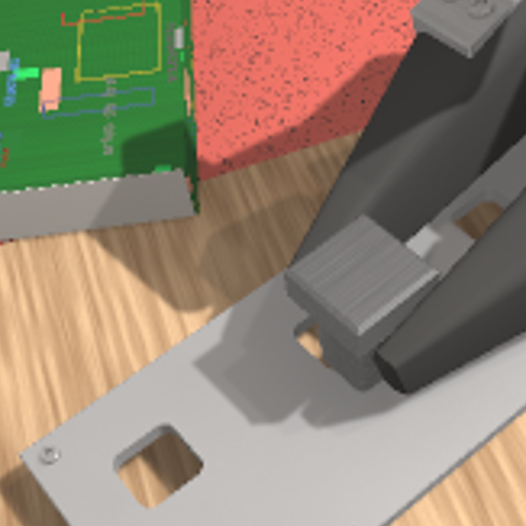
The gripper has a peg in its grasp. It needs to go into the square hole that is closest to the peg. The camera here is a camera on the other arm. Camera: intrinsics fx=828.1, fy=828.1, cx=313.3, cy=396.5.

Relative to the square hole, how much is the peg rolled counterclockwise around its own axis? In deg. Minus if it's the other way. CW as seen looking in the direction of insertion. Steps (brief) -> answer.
Across its lower end, its midline runs from (339, 374) to (389, 334)
Matched to the square hole, that would run from (338, 373) to (389, 335)
So it's rolled about 1° counterclockwise
=> +1
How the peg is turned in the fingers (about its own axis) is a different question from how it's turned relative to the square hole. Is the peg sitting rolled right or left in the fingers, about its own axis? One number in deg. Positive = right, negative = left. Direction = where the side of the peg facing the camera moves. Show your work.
Across its lower end, its midline runs from (339, 374) to (389, 334)
Square in the fingers, that would run from (339, 374) to (389, 334)
So it's rolled about 0°
=> 0
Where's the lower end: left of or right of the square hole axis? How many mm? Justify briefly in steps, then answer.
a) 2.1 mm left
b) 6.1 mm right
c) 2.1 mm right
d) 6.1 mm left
Lower end at (364, 354), square hole at (336, 332)
Gap along the axis ≈ 1.3 mm
Pushed straight in, it lands at (364, 357)
Its miss has a component of 26.6 px right
Scale that way ≈ 4.36 px/mm
Offset = 26.6 / 4.36 = 6.1 mm
=> b
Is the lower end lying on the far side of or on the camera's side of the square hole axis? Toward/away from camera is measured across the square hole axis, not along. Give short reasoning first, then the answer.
Lower end at (364, 354), square hole at (336, 332)
Gap along the axis ≈ 1.3 mm
Pushed straight in, it lands at (364, 357)
Its miss has a component of 26.6 px towards the camera
Scale that way ≈ 3.61 px/mm
Offset = 26.6 / 3.61 = 7.4 mm
=> camera's side
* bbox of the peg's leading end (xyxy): [316, 314, 413, 396]
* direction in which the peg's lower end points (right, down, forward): [0.08, 0.50, 0.86]
